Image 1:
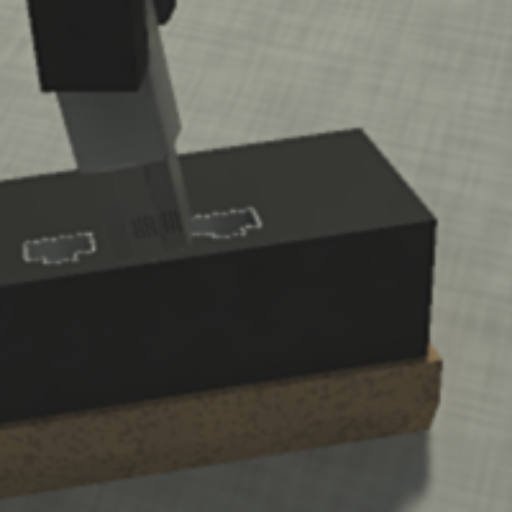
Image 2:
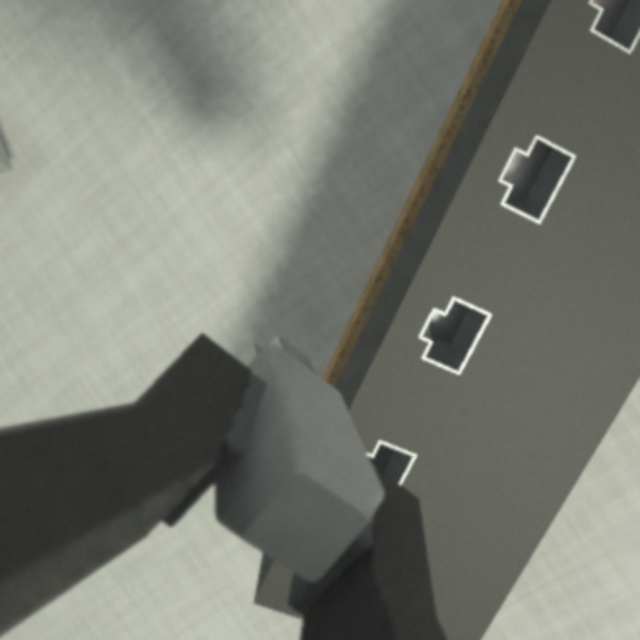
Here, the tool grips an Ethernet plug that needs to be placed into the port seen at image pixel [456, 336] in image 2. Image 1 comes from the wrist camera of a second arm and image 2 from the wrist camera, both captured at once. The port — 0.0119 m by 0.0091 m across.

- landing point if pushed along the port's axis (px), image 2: [276, 349]
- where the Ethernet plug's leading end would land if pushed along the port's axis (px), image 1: [163, 308]
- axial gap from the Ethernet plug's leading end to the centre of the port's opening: 11.2 mm
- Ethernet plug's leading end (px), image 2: [270, 373]
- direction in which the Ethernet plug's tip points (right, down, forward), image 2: [-0.27, -0.31, 0.91]
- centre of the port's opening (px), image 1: [58, 247]
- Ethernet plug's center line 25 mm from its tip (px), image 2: [283, 427]
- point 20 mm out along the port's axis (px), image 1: [40, 142]

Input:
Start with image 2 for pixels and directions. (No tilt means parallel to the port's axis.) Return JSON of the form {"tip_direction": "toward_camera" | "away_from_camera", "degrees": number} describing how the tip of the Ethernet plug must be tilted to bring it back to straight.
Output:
{"tip_direction": "toward_camera", "degrees": 4}

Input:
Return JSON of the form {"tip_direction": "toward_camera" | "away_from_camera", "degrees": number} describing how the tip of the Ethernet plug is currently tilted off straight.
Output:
{"tip_direction": "away_from_camera", "degrees": 4}
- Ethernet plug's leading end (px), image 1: [156, 246]
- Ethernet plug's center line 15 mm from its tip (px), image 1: [132, 153]

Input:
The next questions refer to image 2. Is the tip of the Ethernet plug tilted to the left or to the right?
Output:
The tip is tilted to the left.

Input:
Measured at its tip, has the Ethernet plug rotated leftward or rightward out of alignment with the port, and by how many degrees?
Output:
Leftward, 9°

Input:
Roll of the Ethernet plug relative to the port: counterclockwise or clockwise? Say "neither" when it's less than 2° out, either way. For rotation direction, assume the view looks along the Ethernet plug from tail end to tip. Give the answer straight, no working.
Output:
clockwise

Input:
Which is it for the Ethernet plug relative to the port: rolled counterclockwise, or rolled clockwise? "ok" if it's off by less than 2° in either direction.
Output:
clockwise

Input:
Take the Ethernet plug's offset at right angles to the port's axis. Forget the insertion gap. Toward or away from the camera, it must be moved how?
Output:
Toward the camera

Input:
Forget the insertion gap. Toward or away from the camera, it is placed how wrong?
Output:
Too far away from the camera

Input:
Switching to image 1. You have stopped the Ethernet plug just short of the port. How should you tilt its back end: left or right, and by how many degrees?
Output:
Right, 7°
